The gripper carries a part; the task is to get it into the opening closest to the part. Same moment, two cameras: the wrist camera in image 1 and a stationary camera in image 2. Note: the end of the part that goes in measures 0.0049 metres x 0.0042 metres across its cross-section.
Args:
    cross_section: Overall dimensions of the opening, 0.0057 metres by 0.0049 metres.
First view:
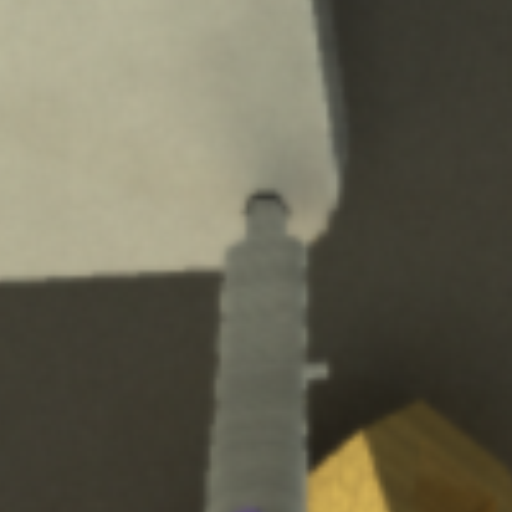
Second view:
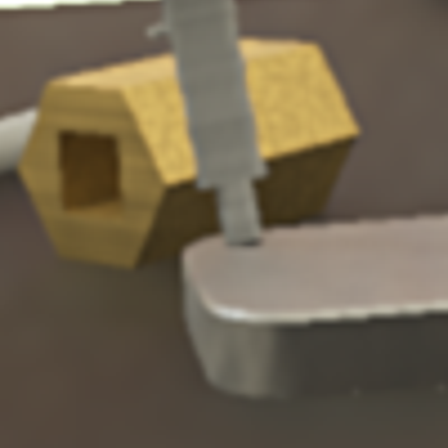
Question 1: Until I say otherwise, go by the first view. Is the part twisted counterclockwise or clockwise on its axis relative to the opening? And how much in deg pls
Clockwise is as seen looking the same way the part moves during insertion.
Can't tell exactly from this view: probably between 28° clockwise and 5° counterclockwise. A closer look or another angle would help.

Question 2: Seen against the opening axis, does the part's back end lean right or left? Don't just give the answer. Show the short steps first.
Tip at [266, 215]
50 mm back along its center line: [257, 503]
If it were straight, that would be at [185, 498]
The difference has a component of 69.9 px right
At about 10.33 px/mm, that's 69.9 / 10.33 = 6.8 mm
Its back end leans asin(6.8 / 50) = 8° that way, so its tip points left
=> right

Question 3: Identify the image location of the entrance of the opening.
[266, 211]

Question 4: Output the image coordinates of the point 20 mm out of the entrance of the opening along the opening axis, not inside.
[237, 314]

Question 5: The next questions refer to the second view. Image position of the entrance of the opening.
[243, 242]

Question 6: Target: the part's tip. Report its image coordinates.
[243, 239]

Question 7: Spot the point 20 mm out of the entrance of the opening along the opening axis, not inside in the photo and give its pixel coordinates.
[236, 96]

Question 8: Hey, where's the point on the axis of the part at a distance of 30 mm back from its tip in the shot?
[201, 22]

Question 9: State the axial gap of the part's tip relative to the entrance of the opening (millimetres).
0.4 mm

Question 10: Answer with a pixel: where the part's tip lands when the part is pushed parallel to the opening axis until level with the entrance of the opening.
[243, 242]

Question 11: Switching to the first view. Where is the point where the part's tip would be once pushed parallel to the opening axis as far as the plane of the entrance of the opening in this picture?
[266, 213]
